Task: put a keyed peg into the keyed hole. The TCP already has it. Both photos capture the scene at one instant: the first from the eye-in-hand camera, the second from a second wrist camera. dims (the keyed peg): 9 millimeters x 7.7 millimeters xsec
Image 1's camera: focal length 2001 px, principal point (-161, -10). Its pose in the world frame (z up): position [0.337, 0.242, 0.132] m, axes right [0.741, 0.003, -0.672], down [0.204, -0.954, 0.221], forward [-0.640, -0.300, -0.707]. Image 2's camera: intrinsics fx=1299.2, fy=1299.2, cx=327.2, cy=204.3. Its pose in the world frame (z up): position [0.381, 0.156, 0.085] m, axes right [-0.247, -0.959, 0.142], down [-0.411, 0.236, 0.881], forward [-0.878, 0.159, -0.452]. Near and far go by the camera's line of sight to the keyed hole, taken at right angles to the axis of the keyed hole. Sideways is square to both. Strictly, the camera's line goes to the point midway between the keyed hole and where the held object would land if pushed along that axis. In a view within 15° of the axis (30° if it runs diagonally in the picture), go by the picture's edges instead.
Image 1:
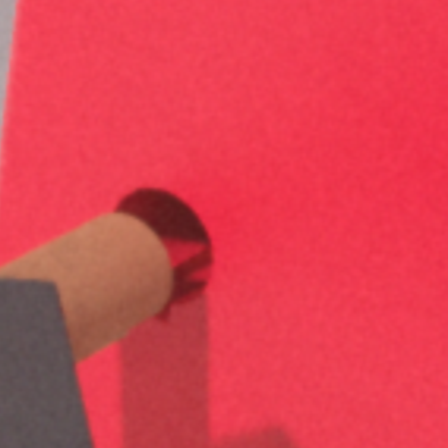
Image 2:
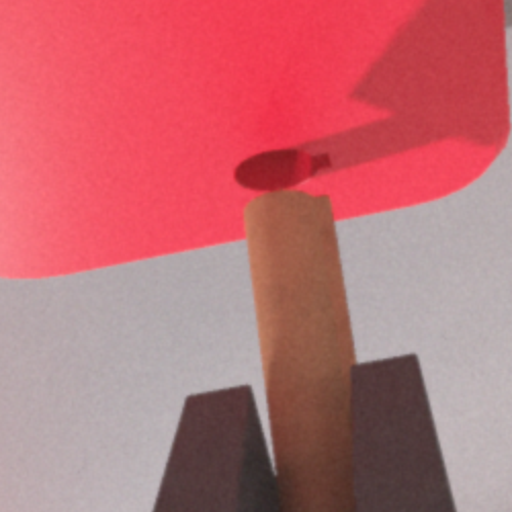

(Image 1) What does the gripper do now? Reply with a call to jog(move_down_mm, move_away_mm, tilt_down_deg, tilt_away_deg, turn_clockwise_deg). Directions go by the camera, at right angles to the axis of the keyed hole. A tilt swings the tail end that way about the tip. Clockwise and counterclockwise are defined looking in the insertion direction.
jog(0.0, 0.1, 0, 0, 0)
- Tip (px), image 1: (127, 264)
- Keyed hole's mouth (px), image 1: (160, 246)
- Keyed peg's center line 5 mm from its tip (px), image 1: (85, 287)
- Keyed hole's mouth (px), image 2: (276, 170)
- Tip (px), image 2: (280, 206)
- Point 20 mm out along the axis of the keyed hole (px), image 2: (302, 351)
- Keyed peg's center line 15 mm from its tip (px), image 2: (299, 343)
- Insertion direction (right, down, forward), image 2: [-0.14, -0.88, 0.45]
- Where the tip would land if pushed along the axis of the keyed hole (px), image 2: (275, 170)
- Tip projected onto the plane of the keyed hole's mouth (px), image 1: (160, 246)
